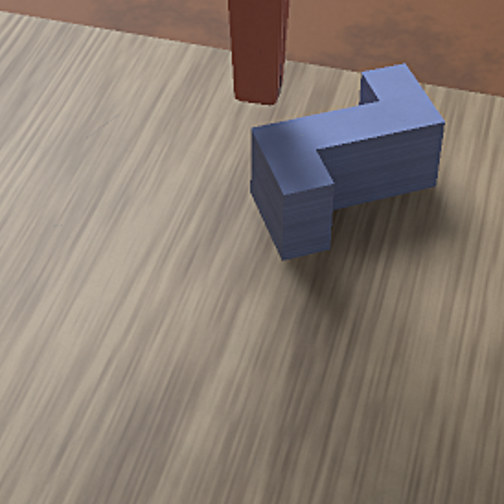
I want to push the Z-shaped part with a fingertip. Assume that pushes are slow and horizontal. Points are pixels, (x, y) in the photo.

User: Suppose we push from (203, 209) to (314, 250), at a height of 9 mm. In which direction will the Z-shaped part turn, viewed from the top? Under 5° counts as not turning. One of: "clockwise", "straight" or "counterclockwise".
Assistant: counterclockwise
